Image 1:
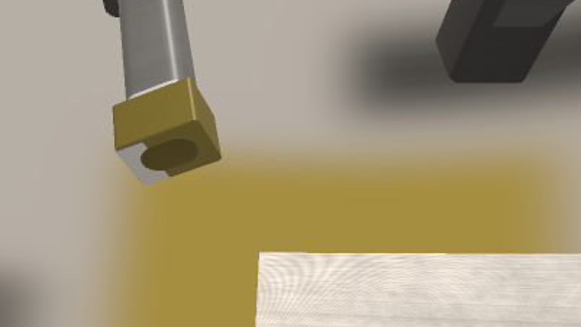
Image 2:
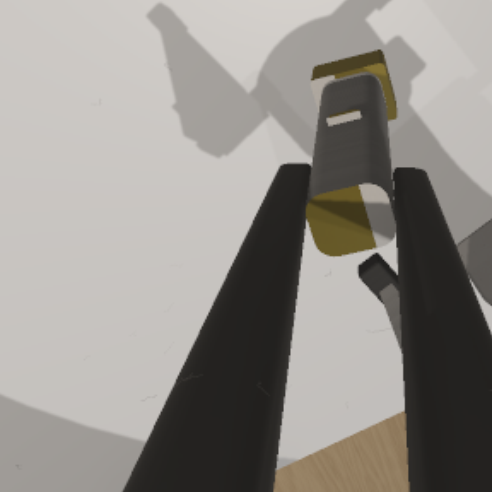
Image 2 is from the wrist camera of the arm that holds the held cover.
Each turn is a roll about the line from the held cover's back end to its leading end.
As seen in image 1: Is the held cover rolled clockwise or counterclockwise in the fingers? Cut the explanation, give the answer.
Clockwise
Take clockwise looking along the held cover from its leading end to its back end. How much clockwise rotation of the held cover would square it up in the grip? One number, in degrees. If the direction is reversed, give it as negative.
-17
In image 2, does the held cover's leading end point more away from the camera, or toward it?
Away
